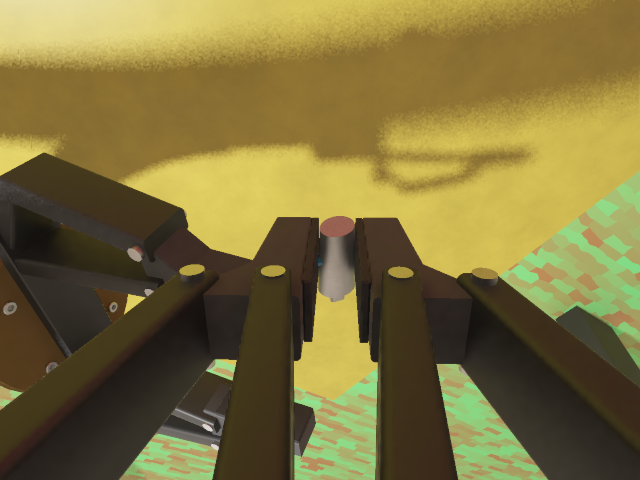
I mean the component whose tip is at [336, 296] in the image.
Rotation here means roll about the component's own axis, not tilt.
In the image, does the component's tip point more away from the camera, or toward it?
away
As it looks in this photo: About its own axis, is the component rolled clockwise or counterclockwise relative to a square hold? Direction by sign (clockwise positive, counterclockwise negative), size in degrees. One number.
-17
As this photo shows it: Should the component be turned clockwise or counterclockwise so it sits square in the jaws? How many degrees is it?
clockwise, 17°
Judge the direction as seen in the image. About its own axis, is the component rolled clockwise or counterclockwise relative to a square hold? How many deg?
counterclockwise, 17°
